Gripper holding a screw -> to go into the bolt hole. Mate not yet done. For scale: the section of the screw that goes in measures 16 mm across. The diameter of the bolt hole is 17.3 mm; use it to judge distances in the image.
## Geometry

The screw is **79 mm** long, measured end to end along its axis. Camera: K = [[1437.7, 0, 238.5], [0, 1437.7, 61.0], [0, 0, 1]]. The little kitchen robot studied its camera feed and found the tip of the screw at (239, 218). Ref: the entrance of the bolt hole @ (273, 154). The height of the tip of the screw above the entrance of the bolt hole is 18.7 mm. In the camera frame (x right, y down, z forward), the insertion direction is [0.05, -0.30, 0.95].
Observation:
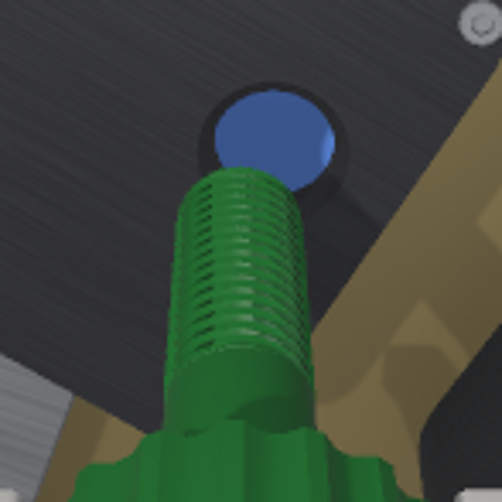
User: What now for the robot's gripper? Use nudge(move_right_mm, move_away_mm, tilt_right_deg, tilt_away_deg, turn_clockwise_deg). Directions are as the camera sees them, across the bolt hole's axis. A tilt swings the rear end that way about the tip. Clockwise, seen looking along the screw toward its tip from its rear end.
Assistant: nudge(3.6, -2.0, -3, -7, 0)
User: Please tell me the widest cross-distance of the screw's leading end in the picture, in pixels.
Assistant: 114 px
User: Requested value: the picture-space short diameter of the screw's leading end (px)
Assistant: 98 px
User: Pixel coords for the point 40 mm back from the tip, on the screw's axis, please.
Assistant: (239, 418)
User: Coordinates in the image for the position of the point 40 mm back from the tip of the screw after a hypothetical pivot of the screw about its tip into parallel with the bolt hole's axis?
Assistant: (220, 378)
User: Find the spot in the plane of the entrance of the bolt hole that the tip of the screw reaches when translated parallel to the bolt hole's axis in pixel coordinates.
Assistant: (246, 164)
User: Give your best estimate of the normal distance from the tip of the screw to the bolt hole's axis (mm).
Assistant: 4.1 mm
